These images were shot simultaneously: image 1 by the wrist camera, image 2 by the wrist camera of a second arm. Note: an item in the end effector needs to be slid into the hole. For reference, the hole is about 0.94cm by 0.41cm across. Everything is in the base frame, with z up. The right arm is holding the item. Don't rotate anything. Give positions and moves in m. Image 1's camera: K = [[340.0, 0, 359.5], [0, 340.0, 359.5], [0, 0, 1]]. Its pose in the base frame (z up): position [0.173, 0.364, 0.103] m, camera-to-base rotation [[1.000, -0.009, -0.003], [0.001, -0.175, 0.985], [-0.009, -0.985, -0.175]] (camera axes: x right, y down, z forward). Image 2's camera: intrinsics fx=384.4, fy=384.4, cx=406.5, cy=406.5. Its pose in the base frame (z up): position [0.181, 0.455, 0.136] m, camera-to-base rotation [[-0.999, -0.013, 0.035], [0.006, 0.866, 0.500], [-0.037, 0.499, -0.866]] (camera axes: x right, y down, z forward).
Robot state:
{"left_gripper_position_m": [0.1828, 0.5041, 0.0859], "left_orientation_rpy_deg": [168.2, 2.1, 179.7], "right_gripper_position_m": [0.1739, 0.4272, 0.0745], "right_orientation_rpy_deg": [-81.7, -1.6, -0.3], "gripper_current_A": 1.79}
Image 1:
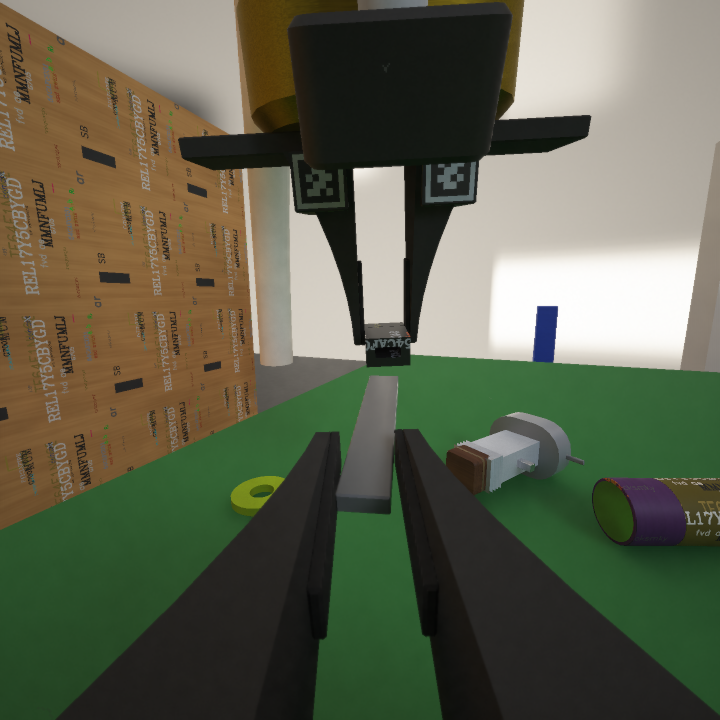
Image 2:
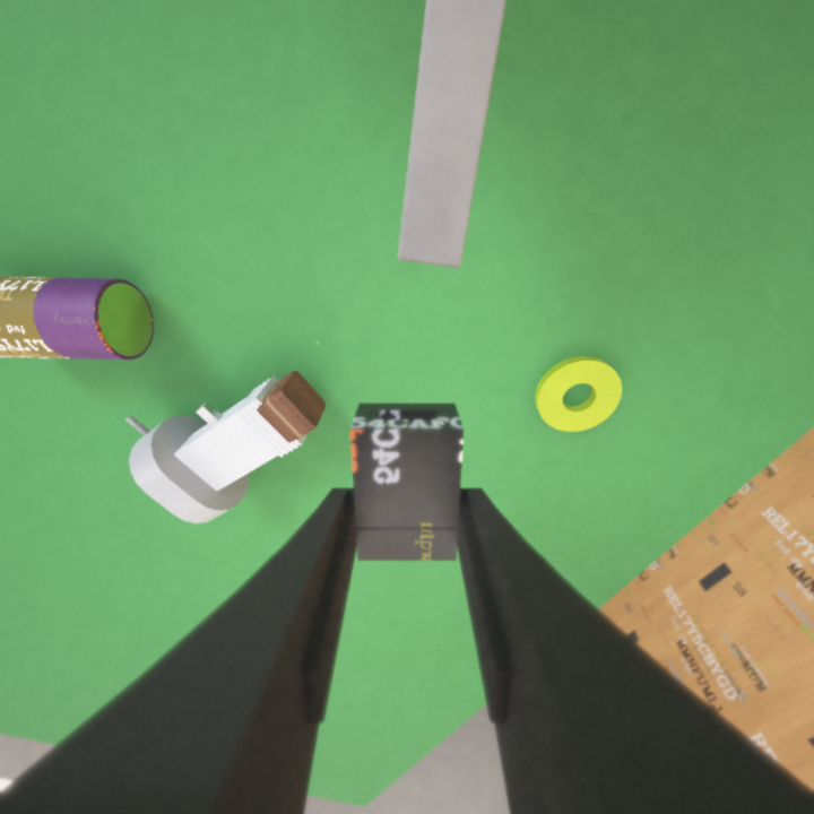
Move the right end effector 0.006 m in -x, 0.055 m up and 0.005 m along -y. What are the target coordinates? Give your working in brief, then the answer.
Now at [0.1739, 0.4272, 0.0745]
Move by [-0.0060, -0.0050, 0.0550]
x: 0.1739 - 0.0060 = 0.1679
y: 0.4272 - 0.0050 = 0.4222
z: 0.0745 + 0.0550 = 0.1295
Final answer: [0.1679, 0.4222, 0.1295]
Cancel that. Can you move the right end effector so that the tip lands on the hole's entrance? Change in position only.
[0.0029, 0.0216, 0.0054]
